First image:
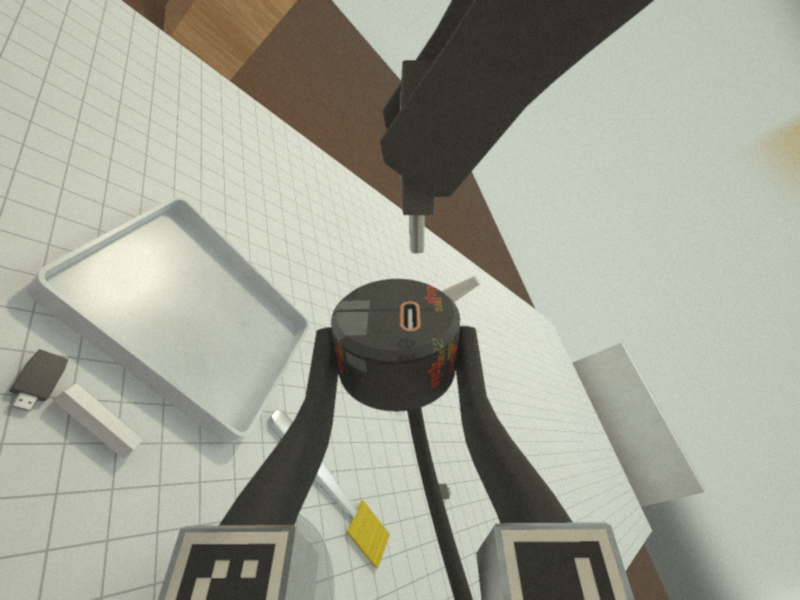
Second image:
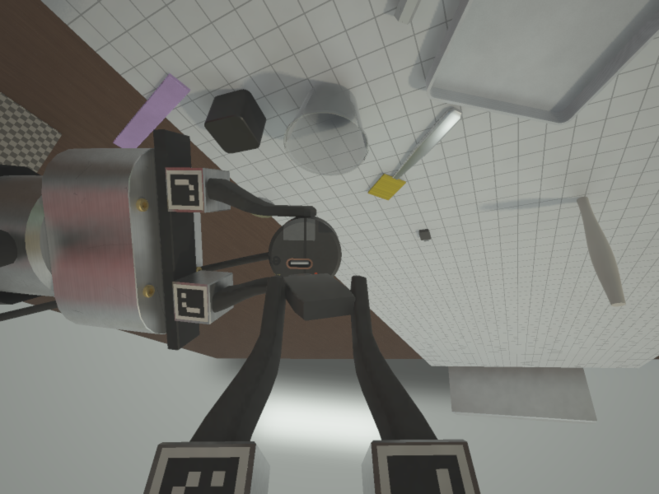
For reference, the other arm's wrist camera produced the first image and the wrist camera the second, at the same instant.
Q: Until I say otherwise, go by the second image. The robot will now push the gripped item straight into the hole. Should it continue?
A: Not yet. Tilt the gripped item's tail end 18° to the left, pivoting on its leading end. Move the gripped item 1 mm to the left and 1 mm toward the top of the picture. Then slide it straight in.
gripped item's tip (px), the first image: (416, 249)
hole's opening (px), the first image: (410, 315)
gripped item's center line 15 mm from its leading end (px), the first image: (416, 165)
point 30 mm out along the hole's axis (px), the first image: (409, 171)
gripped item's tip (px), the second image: (299, 277)
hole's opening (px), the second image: (299, 263)
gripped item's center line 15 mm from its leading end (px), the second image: (312, 290)
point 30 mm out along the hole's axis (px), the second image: (291, 287)
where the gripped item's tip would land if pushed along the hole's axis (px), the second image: (302, 267)
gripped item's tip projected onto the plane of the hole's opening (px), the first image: (416, 312)
